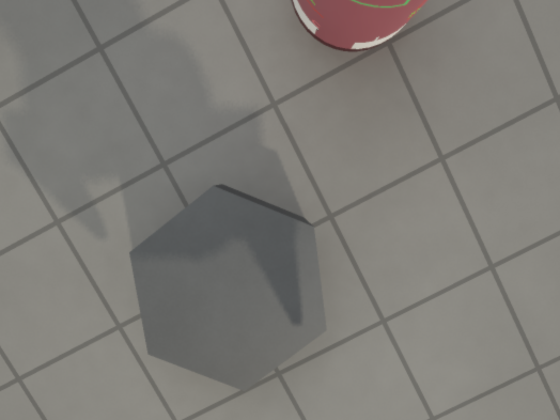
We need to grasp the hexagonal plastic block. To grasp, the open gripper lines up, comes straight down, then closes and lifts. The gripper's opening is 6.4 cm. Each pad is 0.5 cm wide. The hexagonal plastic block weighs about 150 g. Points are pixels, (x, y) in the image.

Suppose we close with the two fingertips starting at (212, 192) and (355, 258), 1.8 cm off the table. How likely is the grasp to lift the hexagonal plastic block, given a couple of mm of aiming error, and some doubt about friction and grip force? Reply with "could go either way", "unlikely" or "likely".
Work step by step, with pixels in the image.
Way in: a finger hits the hexagonal plastic block at (198, 197).
Answer: unlikely
